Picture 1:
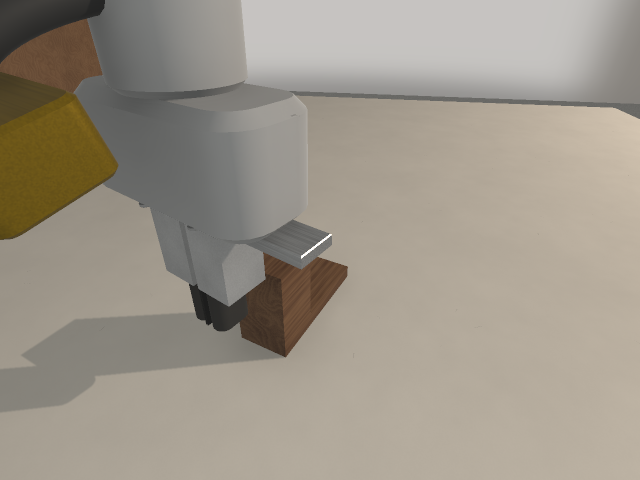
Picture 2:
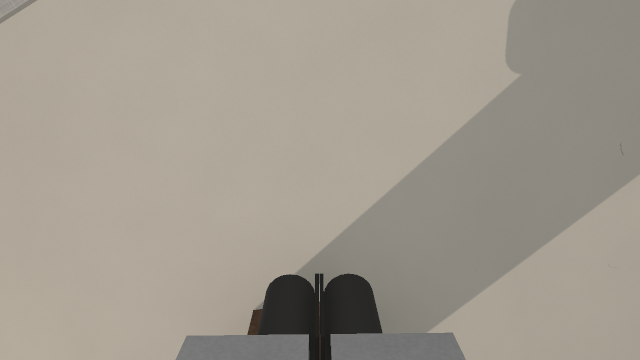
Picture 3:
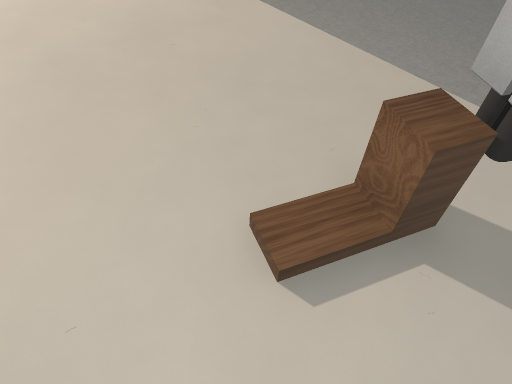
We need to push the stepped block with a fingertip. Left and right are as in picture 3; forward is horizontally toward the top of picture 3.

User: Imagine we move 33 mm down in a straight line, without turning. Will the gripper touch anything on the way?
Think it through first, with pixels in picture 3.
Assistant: Path of the gripper's tip: [495, 143] to [464, 188]
Height above the table: 46 mm to 12 mm
Nothing is in the way.
Answer: No.
